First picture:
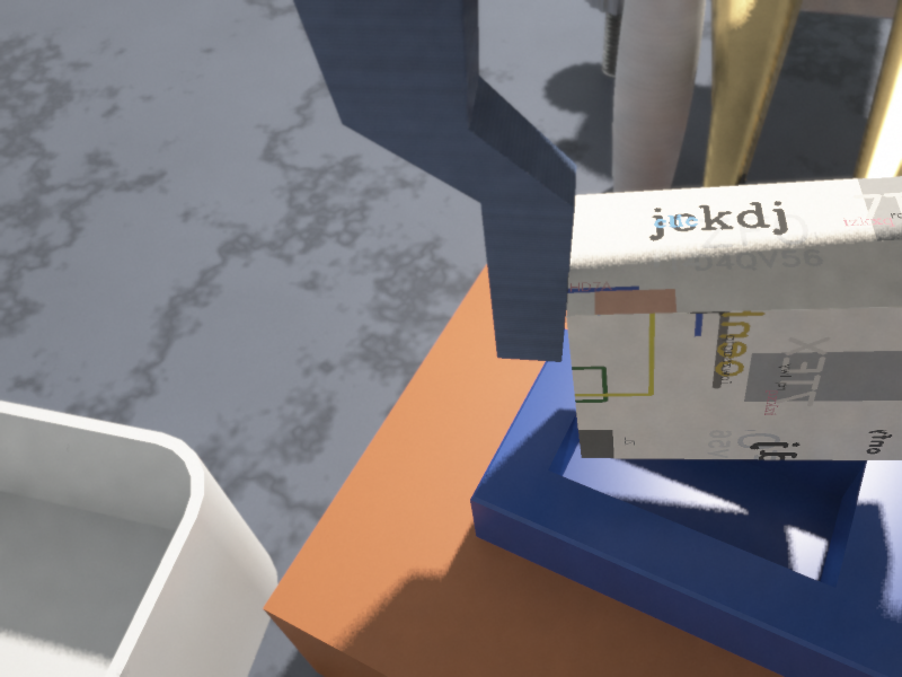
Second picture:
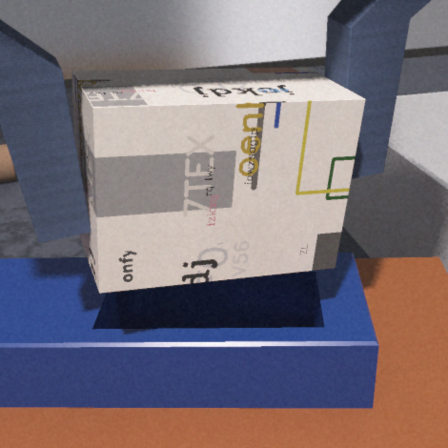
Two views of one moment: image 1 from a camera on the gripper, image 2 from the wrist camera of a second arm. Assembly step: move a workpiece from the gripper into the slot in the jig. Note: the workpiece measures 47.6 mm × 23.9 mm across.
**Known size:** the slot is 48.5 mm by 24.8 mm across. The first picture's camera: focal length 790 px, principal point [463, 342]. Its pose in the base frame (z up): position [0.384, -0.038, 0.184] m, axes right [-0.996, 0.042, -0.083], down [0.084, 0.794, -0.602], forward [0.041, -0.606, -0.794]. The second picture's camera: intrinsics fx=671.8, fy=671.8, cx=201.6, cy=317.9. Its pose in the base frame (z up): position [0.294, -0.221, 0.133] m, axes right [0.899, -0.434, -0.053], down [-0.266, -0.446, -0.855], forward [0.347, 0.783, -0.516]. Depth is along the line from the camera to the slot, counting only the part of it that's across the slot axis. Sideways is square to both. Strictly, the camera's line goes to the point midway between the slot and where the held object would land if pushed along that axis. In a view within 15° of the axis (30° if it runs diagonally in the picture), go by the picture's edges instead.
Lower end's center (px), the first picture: [730, 396]
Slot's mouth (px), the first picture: [705, 464]
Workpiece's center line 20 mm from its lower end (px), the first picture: [742, 313]
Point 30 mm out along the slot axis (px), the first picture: [739, 364]
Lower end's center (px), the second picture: [204, 252]
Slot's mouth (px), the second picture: [210, 298]
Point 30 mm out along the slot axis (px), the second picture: [203, 168]
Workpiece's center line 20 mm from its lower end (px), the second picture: [210, 158]
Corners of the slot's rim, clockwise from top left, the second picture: [113, 274], [315, 271], [324, 327], [92, 329]
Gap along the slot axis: 14 mm
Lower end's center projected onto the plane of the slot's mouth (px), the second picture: [207, 311]
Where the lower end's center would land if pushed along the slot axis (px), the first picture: [715, 440]
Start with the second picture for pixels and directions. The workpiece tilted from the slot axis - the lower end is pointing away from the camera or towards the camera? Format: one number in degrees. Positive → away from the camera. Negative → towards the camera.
+2
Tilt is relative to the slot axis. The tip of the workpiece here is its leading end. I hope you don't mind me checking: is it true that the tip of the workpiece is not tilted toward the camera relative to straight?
Yes
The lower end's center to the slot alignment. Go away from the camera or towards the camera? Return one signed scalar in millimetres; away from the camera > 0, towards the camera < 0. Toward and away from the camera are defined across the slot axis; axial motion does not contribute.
+5
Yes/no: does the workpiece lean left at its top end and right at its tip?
no
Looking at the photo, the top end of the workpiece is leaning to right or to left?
right
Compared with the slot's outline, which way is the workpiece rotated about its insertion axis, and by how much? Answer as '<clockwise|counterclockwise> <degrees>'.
counterclockwise 21
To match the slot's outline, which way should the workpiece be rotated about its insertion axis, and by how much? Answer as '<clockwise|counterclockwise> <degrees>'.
clockwise 21
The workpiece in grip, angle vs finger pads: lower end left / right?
Left
